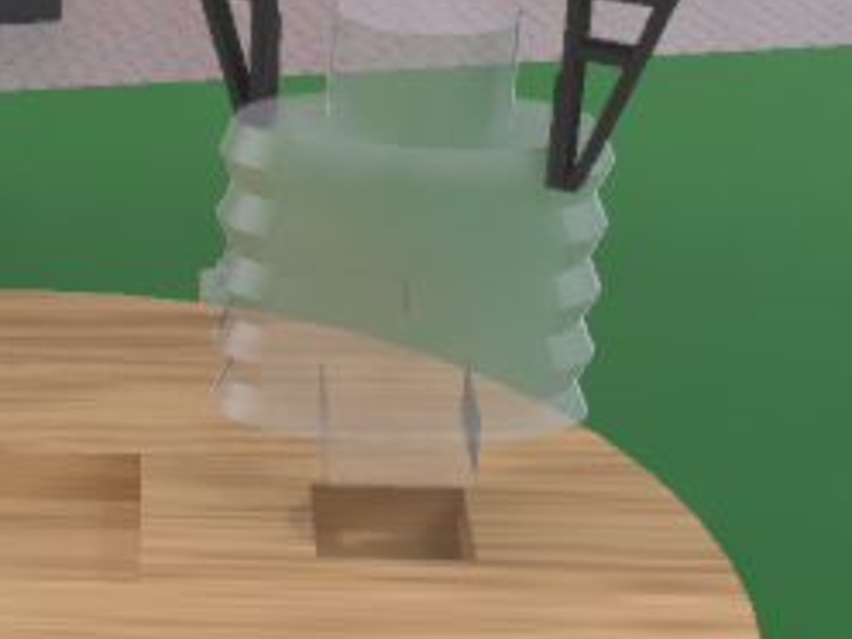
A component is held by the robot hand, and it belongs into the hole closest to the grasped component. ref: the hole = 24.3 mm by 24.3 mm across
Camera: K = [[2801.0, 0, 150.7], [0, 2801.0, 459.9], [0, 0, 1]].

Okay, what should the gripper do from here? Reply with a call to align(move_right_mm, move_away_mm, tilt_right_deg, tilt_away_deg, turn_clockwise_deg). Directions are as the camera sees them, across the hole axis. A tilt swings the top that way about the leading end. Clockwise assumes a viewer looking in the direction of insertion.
align(0.3, 0.0, 0, 0, 0)
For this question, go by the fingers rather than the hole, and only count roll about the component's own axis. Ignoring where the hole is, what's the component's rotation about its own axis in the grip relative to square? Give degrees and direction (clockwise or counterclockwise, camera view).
27° counterclockwise
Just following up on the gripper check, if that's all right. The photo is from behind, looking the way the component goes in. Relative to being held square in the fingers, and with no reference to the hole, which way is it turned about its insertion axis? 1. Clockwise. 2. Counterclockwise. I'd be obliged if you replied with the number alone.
2
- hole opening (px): (391, 520)
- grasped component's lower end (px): (394, 454)
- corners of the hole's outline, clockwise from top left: (309, 482), (462, 485), (477, 561), (316, 557)
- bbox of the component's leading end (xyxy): [320, 421, 470, 488]
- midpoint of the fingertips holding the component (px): (407, 154)
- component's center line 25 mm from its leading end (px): (405, 305)
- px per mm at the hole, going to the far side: 3.1
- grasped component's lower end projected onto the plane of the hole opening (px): (389, 520)
